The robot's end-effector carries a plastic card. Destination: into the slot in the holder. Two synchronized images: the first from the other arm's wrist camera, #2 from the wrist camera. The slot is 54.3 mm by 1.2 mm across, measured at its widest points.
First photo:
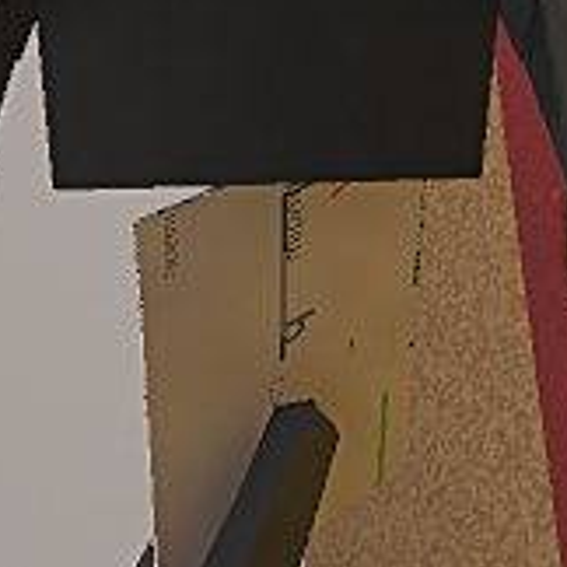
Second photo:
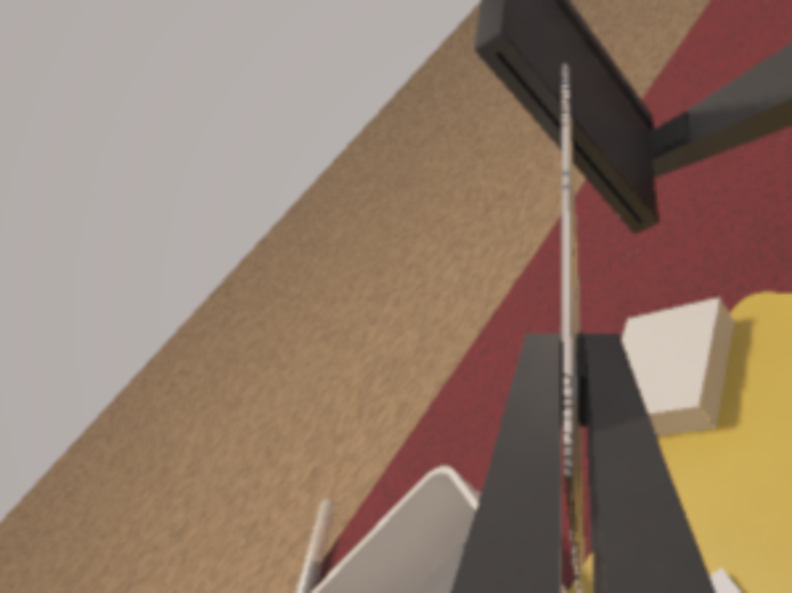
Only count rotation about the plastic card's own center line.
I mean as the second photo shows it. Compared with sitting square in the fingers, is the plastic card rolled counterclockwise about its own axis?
yes
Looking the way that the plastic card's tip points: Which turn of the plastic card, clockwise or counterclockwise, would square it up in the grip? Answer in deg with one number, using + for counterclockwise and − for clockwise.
-3
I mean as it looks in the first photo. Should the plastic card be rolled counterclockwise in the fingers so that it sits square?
yes
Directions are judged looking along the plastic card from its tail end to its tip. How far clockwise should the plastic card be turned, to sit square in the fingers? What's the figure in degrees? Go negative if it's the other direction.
3
